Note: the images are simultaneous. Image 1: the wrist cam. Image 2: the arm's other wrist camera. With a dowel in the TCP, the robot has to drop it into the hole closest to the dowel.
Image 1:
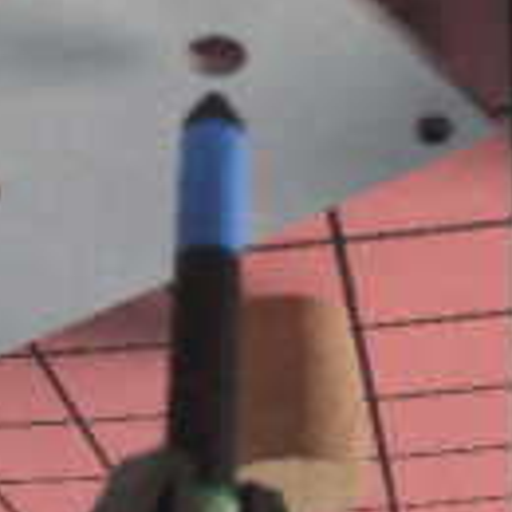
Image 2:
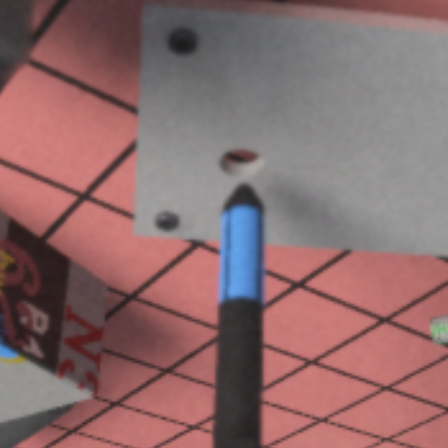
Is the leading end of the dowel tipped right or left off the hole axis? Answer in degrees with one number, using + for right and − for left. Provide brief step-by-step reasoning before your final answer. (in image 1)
Leading end at (214, 98)
30 mm back along its center line: (204, 357)
If it were straight, that would be at (211, 364)
The difference has a component of 7.3 px left
At about 11.38 px/mm, that's 7.3 / 11.38 = 0.6 mm
Its back end leans asin(0.6 / 30) = 1° that way, so its leading end points right
Final answer: 1
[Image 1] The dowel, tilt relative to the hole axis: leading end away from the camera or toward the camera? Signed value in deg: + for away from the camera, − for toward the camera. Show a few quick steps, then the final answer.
If it were straight, the dowel would be seen about 52° from end-on
It's seen about 49° from end-on
Its back end leans 52 - 49 = 3° toward the camera, so its leading end points away from the camera
Final answer: 3
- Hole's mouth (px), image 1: (215, 56)
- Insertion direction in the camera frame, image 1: [0.03, -0.78, 0.63]
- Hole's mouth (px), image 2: (240, 163)
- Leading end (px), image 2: (244, 187)
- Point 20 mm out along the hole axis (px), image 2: (240, 274)
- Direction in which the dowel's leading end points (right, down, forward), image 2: [0.05, -0.83, 0.56]
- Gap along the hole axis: 5.0 mm
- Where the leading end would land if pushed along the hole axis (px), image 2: (244, 161)
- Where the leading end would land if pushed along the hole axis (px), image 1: (214, 60)
